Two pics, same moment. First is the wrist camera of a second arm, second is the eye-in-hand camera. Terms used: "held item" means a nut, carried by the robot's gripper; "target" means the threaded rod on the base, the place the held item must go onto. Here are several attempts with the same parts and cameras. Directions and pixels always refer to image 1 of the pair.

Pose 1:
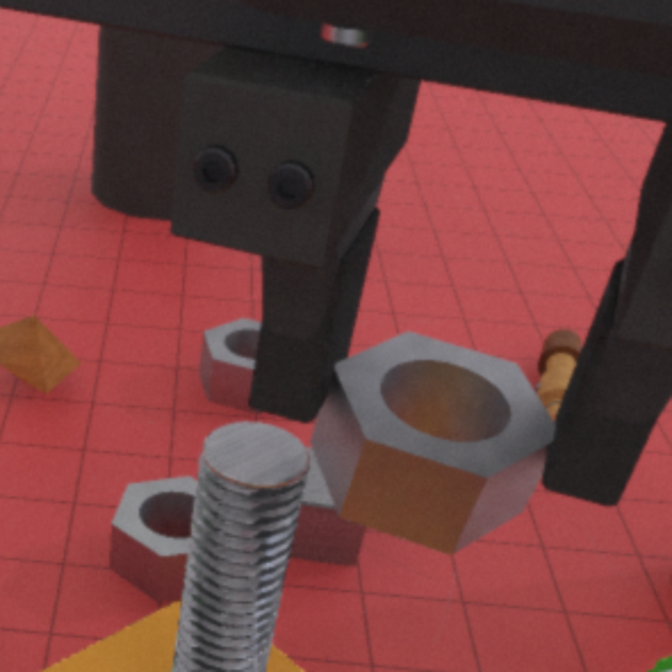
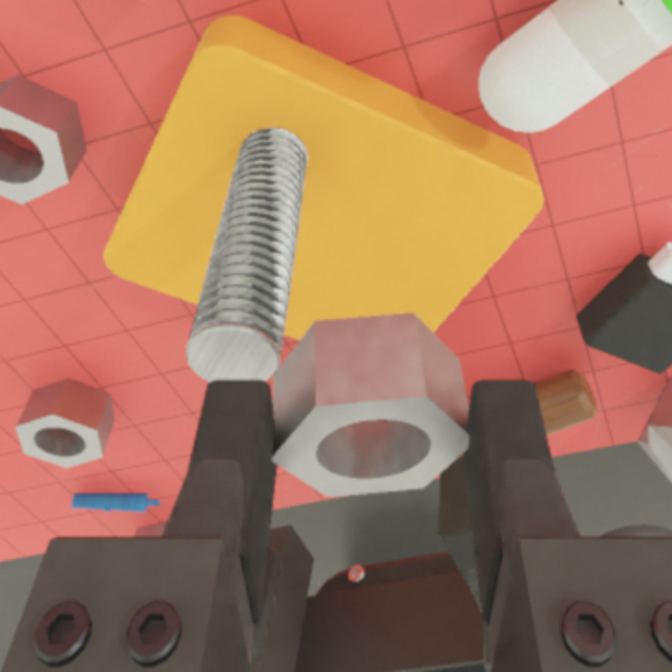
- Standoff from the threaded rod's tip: 1.9 mm

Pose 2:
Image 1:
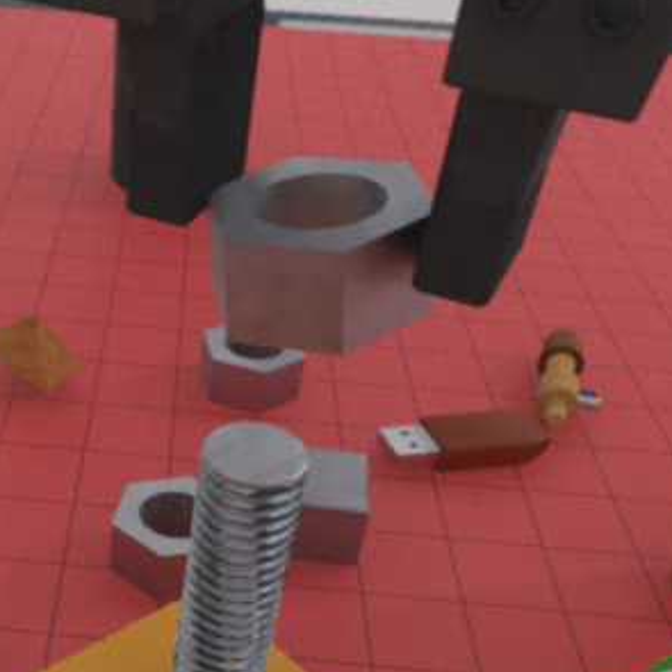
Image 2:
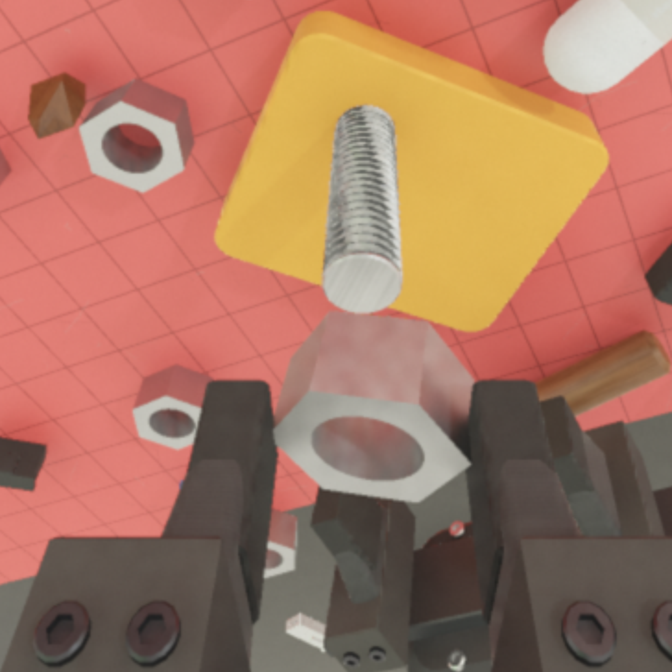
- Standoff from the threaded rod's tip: 22.4 mm

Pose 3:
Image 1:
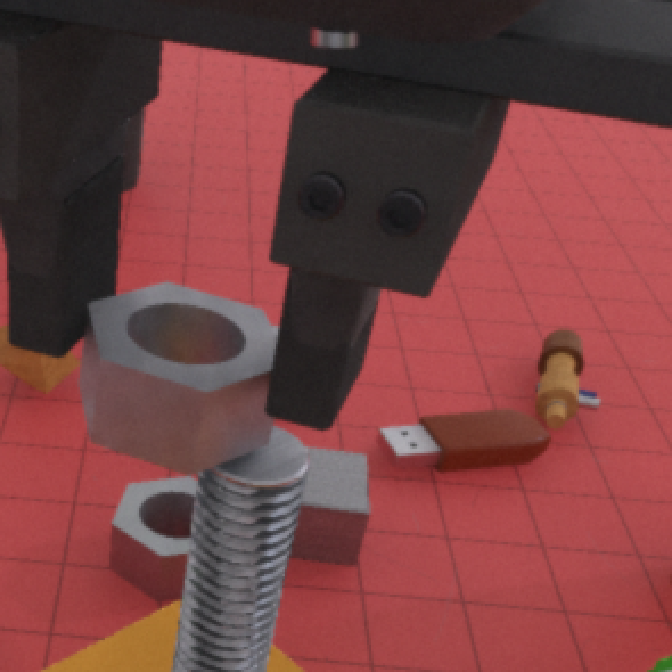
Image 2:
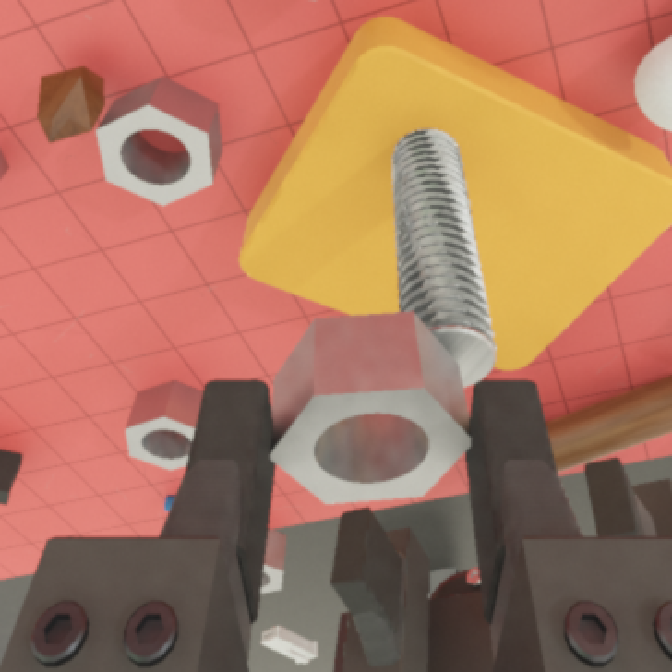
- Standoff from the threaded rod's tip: 1.7 mm
